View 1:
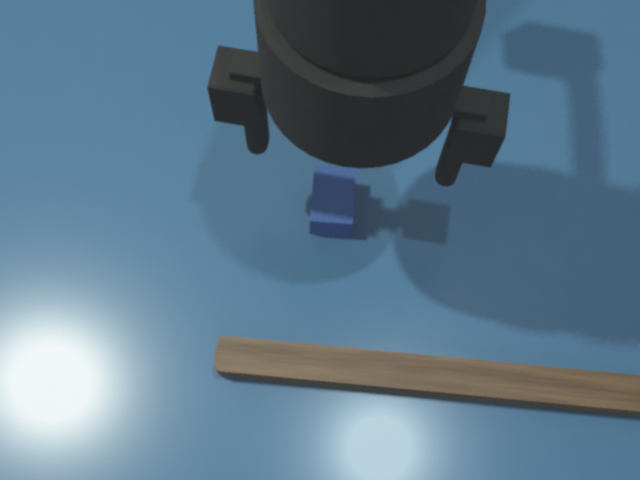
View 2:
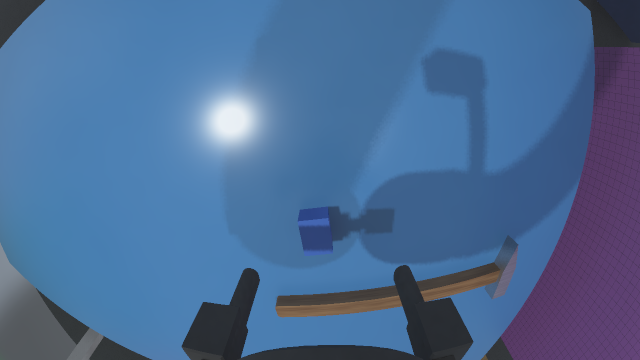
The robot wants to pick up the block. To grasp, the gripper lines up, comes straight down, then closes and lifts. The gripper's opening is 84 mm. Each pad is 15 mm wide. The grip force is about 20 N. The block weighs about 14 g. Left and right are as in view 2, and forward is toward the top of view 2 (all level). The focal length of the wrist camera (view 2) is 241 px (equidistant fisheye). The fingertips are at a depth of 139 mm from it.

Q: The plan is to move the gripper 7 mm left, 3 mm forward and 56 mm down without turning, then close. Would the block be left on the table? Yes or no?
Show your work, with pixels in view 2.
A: Open fingertips: (265, 227) and (368, 226)
Their height above the table: 11 mm
Way in: clear.
The fingers overlap it by 9 mm from their tips.
Width at the pads: 23 mm
Once gripped, the pads press on it about 5° from head-on.
Weight: about 14 g
Center of mass: (316, 231), 4 mm horizontally from the middle of where it's gripped
The pads can hold that.
Answer: No
